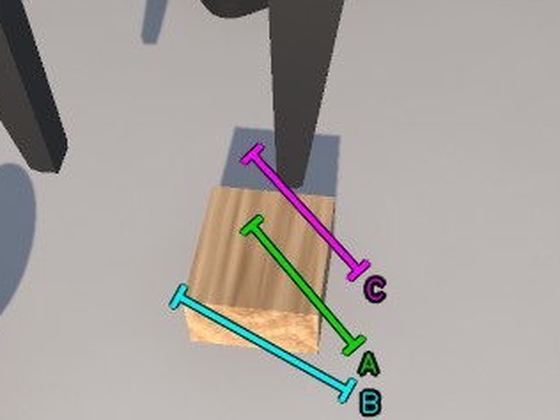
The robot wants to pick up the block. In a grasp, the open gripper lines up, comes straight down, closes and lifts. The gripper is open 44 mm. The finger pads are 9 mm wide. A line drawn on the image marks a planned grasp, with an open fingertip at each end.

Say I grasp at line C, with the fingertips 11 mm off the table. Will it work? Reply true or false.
false
